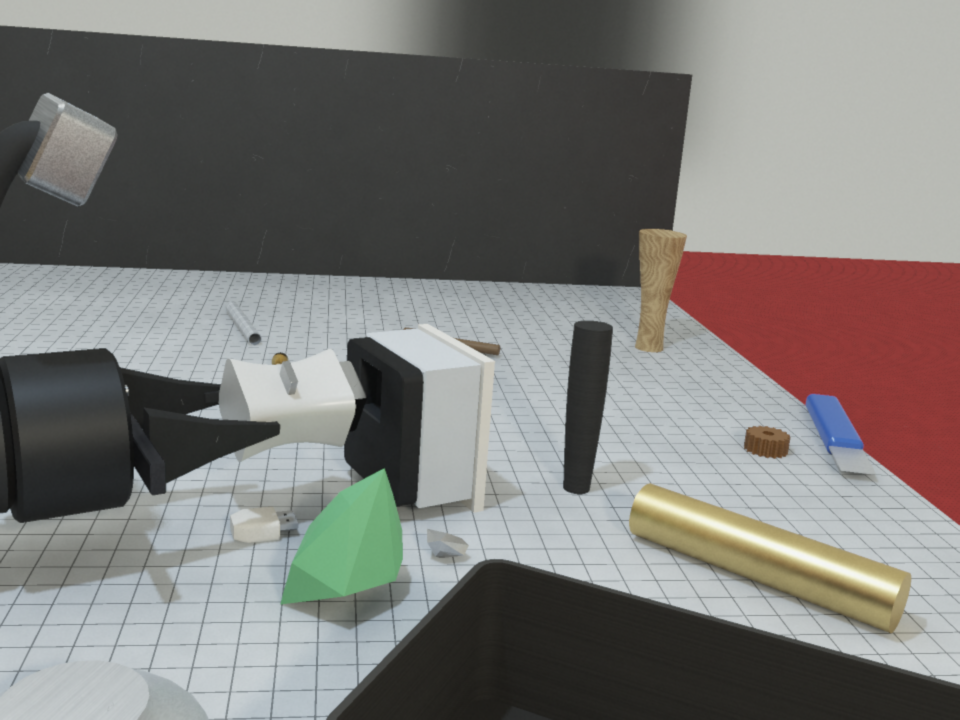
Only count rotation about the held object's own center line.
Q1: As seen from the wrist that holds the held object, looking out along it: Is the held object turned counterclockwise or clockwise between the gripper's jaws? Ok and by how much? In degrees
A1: 29.2° clockwise
